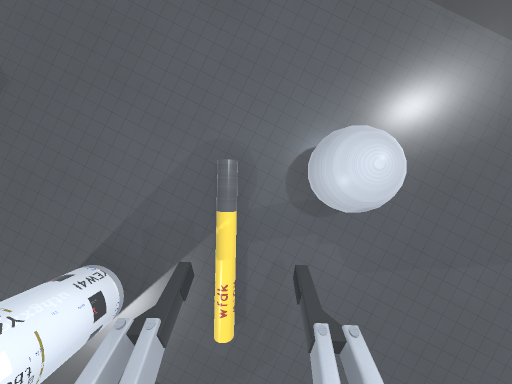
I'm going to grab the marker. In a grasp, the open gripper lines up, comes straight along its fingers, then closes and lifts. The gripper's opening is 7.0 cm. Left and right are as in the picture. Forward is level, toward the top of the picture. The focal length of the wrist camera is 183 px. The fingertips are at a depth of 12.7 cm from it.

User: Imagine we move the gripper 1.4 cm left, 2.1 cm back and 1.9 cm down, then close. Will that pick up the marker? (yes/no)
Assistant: yes

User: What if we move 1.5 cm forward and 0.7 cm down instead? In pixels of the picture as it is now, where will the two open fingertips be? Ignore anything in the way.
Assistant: (196, 244) and (292, 247)

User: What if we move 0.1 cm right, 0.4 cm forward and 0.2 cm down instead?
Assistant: (195, 262) and (294, 264)

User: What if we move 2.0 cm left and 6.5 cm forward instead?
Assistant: (163, 175) and (264, 177)
